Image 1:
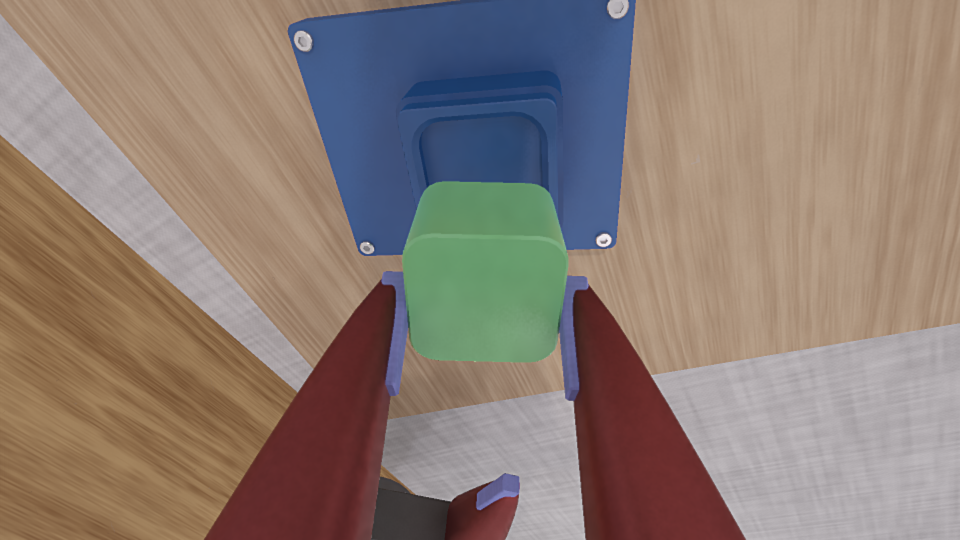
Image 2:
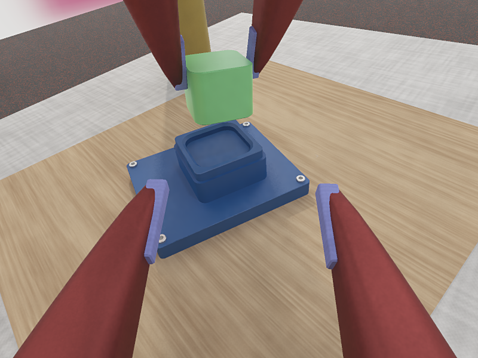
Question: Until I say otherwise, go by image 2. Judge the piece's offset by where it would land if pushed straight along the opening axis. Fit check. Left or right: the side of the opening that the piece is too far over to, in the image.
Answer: Right

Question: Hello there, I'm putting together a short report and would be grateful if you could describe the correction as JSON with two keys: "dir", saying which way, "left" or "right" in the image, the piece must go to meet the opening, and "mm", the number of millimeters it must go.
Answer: {"dir": "left", "mm": 5.1}

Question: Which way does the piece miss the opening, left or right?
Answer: right

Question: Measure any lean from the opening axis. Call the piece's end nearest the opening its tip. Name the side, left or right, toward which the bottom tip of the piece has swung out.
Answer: left

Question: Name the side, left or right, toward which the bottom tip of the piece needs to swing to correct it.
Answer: right

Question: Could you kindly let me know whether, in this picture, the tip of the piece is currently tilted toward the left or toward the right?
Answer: The tip is tilted toward the left.

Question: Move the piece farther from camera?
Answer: Yes

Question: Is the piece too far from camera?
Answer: No

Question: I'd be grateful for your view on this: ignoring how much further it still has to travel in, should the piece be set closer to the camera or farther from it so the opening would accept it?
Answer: farther

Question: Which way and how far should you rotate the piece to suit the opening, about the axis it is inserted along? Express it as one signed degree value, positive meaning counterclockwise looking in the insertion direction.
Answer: +7°

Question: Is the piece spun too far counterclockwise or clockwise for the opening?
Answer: Clockwise

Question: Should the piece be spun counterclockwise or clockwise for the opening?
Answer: Counterclockwise

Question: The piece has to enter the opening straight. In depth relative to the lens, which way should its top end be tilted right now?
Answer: Toward the lens

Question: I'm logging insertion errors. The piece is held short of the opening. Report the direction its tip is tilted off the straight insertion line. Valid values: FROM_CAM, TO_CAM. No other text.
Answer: TO_CAM

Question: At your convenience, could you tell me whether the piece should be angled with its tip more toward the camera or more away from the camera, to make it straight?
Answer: Away
